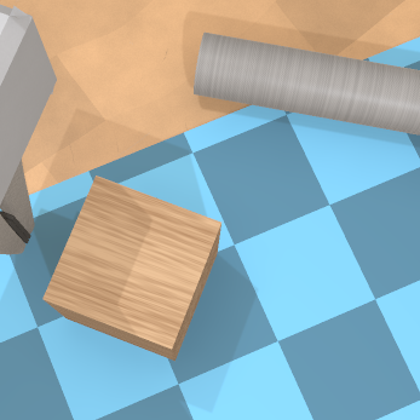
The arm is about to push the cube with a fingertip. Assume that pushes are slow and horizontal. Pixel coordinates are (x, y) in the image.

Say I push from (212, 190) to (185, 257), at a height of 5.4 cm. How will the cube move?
It slides, and turns clockwise by about 25° (seen from above).
